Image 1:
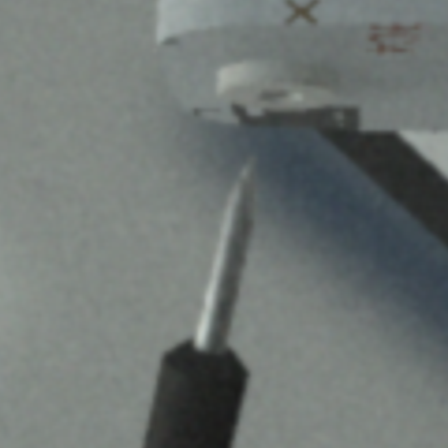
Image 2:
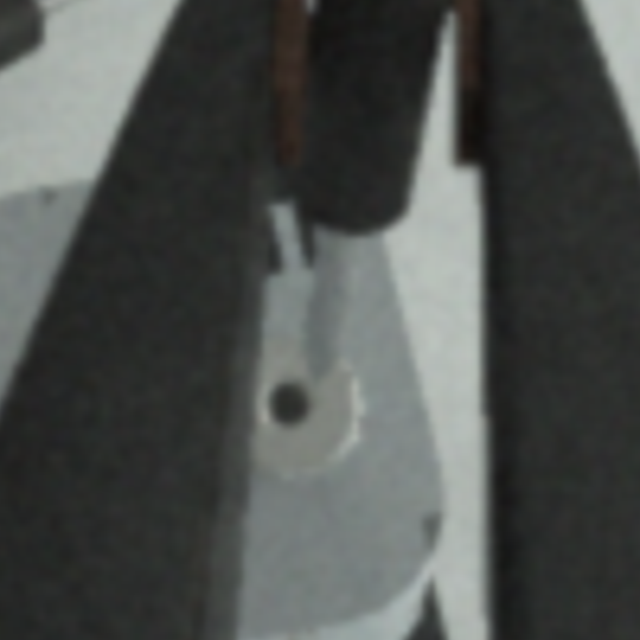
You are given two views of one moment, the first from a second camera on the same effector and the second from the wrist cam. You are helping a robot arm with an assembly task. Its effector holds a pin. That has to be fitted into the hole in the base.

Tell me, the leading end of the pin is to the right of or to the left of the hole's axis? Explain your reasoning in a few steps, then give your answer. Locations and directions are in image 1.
Tip at [252, 156], hole at [278, 96]
Gap along the axis ≈ 6.5 mm
Pushed straight in, it lands at [256, 94]
Its miss has a component of 22.2 px left
Scale that way ≈ 9.92 px/mm
Offset = 22.2 / 9.92 = 2.2 mm
Final answer: Left

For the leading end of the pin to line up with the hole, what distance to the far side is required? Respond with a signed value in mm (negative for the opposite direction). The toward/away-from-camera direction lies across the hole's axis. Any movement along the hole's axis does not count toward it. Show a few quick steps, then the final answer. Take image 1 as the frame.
Image 1: tip at [252, 156], hole at [278, 96]
Image 2: tip at [315, 385], hole at [287, 402]
Let g be the gap along the axis, d the offset away from image 1's camera, and s the offset to the right in image 1
s ≈ -2.2 mm
In image 1 it looks 6.1 mm out along the axis: 0.97 g + 0.23 d = 6.1
In image 2 it looks 1.5 mm out along the axis: 0.3 g + 0.94 d - 0.16 s = 1.5
Solving: g = 6.5 mm, d = -0.9 mm
Final answer: 0.9

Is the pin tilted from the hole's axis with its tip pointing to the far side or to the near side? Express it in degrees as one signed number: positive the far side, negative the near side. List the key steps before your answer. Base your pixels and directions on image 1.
If it were straight, the pin would be seen about 79° from end-on
It's seen about 100° from end-on
Its rear end leans 100 - 79 = 21° to the far side, so its tip points to the near side
Final answer: -21

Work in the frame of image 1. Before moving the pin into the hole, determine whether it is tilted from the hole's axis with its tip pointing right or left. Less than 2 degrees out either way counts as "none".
Right
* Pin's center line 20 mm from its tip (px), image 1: [211, 338]
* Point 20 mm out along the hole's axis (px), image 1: [265, 290]
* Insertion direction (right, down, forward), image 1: [0.08, -0.99, 0.07]
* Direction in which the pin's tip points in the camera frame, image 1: [0.16, -0.94, -0.31]
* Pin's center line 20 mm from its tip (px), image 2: [344, 218]
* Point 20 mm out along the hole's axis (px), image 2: [288, 324]
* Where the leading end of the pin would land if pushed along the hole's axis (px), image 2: [314, 408]
